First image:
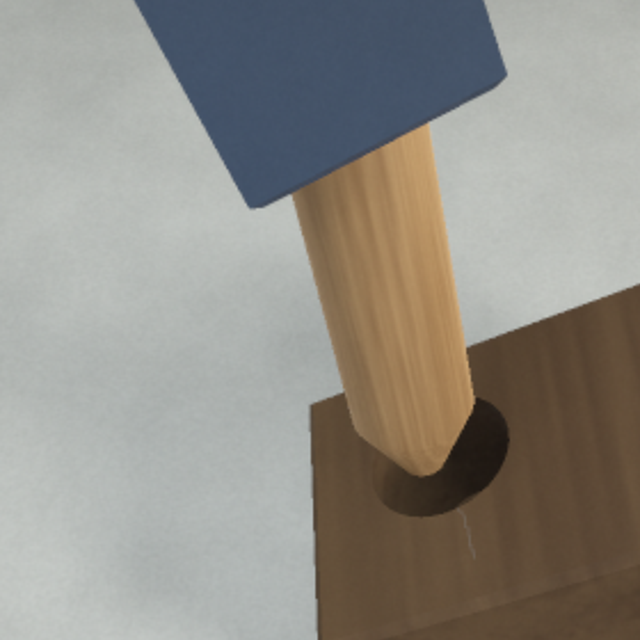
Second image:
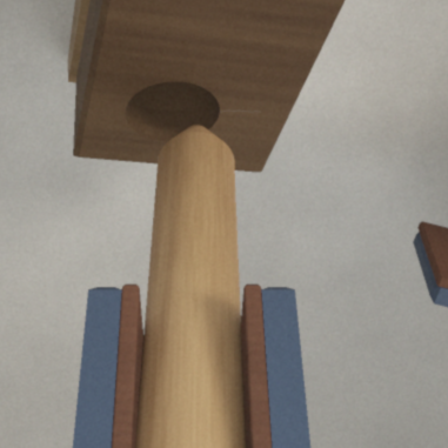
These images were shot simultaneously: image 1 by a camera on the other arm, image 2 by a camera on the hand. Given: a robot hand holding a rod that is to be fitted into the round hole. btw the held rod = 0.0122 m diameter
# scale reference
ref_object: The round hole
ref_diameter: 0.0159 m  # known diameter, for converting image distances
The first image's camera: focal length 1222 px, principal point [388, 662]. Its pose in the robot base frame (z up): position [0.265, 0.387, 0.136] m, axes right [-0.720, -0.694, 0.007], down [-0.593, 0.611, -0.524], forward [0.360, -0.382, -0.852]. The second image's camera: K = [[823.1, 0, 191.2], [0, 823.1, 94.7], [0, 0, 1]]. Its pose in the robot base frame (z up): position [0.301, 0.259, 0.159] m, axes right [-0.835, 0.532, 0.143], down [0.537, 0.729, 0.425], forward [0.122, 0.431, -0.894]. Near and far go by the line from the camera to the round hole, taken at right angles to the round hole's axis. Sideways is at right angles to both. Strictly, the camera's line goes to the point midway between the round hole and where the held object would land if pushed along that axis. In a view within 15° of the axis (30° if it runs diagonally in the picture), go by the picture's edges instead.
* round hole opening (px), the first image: [439, 454]
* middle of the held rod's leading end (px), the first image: [424, 461]
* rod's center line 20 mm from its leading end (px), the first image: [389, 299]
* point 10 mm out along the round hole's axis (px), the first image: [402, 396]
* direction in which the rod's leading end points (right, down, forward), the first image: [0.18, 0.61, 0.77]
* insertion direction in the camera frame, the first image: [0.41, 0.46, 0.79]
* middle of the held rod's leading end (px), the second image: [196, 135]
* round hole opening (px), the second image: [172, 112]
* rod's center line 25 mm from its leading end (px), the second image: [194, 242]
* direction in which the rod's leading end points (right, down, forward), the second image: [0.02, -0.56, 0.83]
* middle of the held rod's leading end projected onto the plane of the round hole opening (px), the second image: [195, 116]
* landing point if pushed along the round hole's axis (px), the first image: [439, 484]
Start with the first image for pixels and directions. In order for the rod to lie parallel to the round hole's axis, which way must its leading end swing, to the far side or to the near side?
far side
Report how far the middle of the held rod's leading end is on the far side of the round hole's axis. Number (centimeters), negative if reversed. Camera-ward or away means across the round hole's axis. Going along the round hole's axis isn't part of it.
-0.4
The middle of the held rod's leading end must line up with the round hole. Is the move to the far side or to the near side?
far side
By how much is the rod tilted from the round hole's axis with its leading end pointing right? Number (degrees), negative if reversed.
-15
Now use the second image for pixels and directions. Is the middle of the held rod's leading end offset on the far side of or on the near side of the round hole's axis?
far side
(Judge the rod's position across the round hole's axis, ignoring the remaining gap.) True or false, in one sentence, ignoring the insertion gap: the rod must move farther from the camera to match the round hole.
False, it must not move farther from the camera.
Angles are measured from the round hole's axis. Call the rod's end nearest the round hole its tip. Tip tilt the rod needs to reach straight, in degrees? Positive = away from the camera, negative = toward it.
-15°
